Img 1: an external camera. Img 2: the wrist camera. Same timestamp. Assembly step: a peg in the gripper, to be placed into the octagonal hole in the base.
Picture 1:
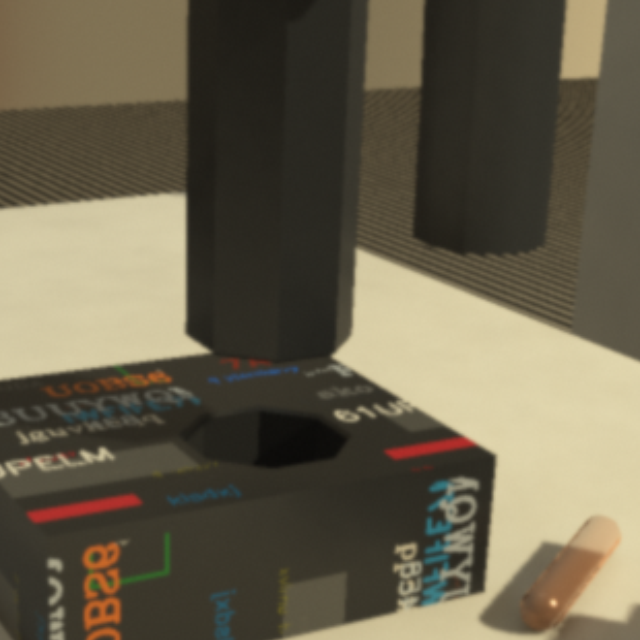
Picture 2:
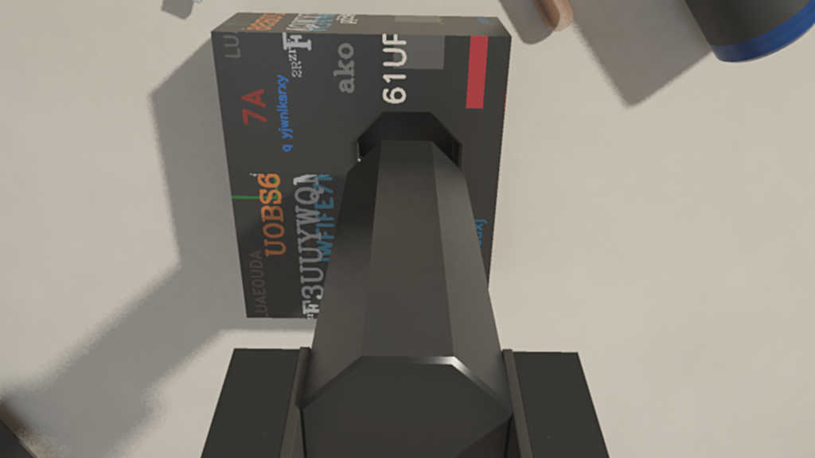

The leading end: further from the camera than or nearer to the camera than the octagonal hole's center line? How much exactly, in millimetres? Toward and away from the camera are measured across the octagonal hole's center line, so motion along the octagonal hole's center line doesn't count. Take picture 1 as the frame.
Further, 0.3 mm
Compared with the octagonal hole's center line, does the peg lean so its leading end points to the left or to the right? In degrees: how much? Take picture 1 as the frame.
0°
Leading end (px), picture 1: (269, 337)
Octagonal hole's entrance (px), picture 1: (265, 435)
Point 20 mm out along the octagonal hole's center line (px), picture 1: (267, 360)
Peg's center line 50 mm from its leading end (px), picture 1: (275, 132)
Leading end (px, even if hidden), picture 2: (405, 194)
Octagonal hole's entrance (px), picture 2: (405, 165)
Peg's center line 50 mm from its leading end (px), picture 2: (405, 274)
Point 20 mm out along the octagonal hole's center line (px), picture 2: (405, 187)
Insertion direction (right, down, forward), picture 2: [0.00, -0.47, 0.88]
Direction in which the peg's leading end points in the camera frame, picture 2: [0.00, -0.47, 0.88]
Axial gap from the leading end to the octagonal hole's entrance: 25.7 mm
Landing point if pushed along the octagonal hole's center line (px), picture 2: (405, 164)
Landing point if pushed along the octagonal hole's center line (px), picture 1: (266, 435)
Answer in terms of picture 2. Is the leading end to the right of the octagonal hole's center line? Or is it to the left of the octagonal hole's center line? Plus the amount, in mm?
Left, 0.1 mm
